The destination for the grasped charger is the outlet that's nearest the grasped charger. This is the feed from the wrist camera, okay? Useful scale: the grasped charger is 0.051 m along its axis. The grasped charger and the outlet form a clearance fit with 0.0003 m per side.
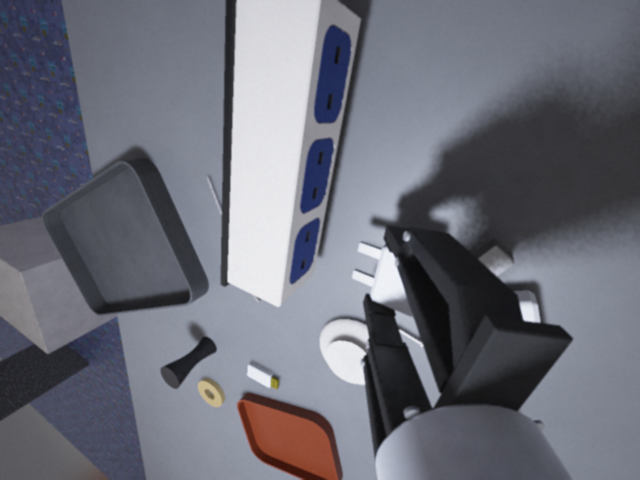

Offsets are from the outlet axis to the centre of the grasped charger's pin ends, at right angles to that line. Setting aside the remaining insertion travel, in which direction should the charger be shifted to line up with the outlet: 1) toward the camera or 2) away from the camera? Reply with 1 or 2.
1

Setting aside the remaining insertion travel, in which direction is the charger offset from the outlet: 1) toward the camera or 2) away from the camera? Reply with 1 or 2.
2

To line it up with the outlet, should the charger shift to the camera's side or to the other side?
the camera's side

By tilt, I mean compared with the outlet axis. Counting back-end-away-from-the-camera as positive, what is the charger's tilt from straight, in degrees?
-4 degrees

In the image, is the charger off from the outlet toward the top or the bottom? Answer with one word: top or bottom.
top
